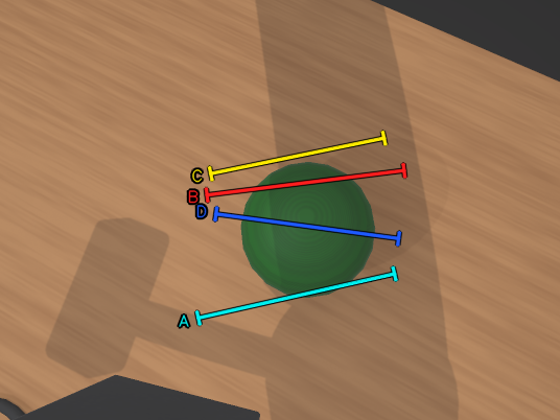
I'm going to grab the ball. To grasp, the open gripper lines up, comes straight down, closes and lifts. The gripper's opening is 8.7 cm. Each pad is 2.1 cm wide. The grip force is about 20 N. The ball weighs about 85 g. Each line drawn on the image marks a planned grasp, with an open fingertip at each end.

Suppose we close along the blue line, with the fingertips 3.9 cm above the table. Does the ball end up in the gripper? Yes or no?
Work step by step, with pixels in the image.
Open fingertips: [216, 213] and [398, 238]
Way in: clear.
The fingers overlap it by 2.6 cm from their tips.
Width at the pads: 6.1 cm
Once gripped, the pads press on it about 10° from head-on.
Weight: about 85 g
Center of mass: [308, 228], 0.1 cm horizontally from the middle of where it's gripped
The pads can hold that.
Answer: Yes
